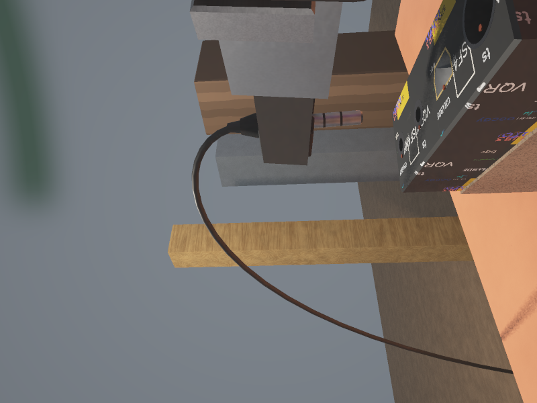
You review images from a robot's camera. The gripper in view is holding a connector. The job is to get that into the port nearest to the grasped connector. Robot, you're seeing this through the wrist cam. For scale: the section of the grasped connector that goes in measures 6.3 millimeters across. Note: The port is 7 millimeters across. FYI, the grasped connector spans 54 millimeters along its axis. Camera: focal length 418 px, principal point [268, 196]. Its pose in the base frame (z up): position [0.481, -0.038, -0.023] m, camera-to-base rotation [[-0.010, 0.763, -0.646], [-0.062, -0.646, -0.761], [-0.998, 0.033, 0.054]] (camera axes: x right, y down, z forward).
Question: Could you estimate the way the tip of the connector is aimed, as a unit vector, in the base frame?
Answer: [-0.03, 0.03, -1.00]
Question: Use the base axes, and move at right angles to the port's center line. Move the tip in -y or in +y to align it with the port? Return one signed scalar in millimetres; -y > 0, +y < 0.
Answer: 0.3
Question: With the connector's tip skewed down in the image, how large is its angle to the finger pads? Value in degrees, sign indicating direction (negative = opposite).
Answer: -7
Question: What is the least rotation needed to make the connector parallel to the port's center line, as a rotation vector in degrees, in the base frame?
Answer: [-1, -1, 0]
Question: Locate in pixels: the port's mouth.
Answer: [418, 114]
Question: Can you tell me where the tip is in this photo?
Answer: [362, 117]
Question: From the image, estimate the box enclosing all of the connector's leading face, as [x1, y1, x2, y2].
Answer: [361, 112, 363, 122]
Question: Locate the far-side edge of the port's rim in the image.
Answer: [415, 114]
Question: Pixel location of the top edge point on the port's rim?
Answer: [418, 106]
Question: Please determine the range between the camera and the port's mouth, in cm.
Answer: 20.0 cm
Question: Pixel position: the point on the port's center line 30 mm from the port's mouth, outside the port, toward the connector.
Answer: [349, 117]
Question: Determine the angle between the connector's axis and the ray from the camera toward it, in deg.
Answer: 80
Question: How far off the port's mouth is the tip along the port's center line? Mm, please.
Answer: 24.7 mm
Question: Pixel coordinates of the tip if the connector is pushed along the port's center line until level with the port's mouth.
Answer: [418, 114]
